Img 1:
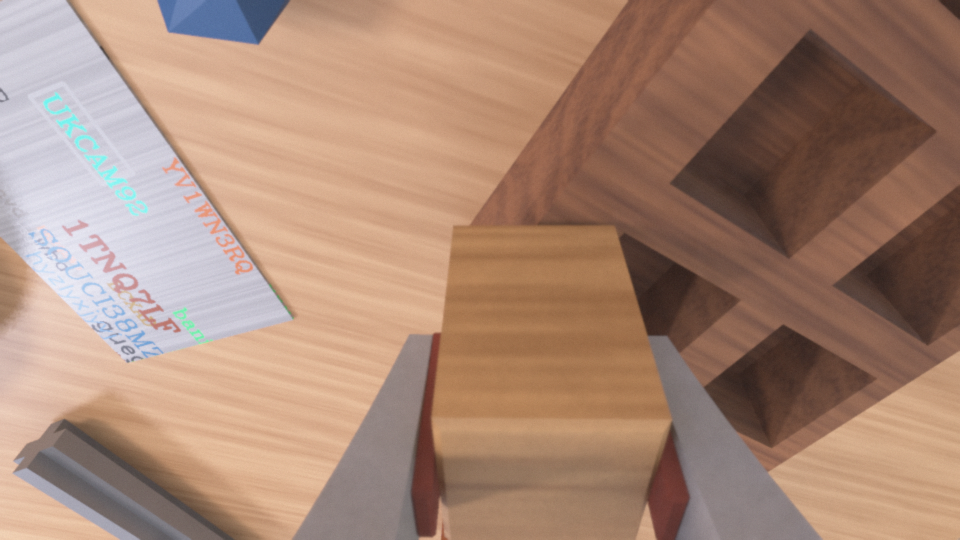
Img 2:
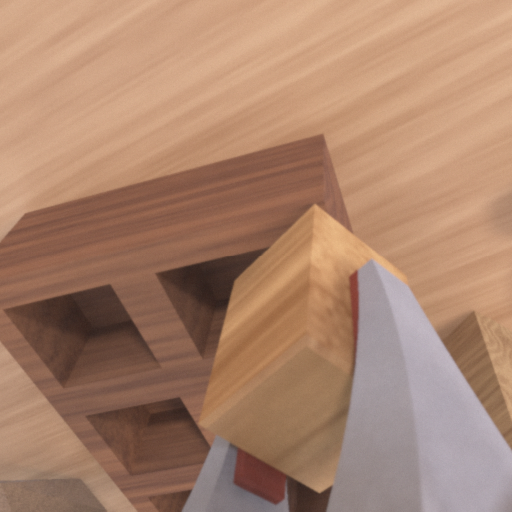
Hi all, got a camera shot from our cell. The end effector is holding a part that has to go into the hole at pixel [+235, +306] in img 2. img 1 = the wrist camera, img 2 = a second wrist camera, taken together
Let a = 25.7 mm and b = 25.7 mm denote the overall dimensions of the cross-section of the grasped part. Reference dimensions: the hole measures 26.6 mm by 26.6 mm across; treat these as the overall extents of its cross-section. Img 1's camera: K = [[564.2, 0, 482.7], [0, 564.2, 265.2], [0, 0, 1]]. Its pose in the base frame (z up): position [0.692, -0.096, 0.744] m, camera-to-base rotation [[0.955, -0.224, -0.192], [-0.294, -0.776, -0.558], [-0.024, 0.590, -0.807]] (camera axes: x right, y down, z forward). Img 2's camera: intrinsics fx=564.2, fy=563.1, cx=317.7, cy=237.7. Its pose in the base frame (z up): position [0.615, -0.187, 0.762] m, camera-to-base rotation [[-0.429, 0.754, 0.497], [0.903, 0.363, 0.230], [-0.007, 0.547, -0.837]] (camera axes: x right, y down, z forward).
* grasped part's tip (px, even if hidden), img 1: [530, 283]
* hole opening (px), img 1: [633, 317]
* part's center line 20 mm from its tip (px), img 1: [536, 370]
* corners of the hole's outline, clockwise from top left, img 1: [624, 232], [741, 300], [641, 385], [532, 333]
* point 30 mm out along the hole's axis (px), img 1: [674, 459]
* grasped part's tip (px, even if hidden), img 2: [320, 276]
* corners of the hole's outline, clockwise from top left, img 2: [154, 273], [273, 245], [310, 337], [202, 359]
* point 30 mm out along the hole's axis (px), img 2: [213, 416]
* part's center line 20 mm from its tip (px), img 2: [317, 341]
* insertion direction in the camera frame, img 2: [0.01, -0.55, 0.84]
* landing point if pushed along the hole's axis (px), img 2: [320, 274]
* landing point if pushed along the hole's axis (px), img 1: [530, 282]
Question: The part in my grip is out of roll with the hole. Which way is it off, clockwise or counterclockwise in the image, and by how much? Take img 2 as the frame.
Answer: Counterclockwise, by 32°.
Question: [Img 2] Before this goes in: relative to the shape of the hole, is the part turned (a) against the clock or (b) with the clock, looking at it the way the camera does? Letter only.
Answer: a
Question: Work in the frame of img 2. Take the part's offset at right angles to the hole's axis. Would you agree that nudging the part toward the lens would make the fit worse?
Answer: Yes
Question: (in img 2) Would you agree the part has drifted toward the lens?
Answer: Yes
